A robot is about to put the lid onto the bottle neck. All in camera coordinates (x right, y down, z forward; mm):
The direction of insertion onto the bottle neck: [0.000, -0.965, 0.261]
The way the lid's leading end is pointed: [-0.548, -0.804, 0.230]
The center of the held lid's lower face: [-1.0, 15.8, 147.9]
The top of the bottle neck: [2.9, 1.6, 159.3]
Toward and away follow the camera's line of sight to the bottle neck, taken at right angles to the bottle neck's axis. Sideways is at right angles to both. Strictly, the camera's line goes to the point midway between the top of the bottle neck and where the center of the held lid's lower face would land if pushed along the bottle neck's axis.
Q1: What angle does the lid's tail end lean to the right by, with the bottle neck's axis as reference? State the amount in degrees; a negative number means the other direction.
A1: 33
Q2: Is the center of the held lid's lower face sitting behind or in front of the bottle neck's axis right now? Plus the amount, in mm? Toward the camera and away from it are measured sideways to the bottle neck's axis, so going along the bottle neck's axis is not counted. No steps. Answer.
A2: In front, 7.3 mm
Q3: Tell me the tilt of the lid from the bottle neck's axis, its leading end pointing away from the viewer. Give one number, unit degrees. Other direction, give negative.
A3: 1
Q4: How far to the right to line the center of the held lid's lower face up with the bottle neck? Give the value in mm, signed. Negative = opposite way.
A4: 3.9
